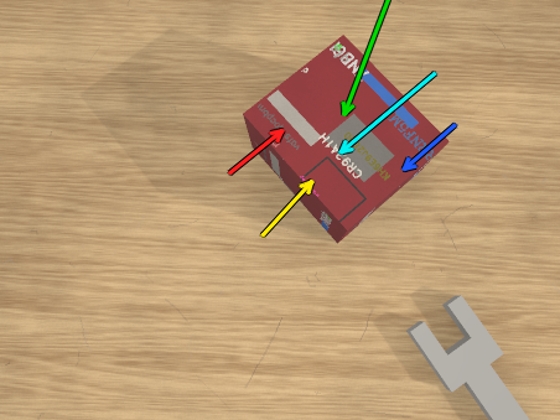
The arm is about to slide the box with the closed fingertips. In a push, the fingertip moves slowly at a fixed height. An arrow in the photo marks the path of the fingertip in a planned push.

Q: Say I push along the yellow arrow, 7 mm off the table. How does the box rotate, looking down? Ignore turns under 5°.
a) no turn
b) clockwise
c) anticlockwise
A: a
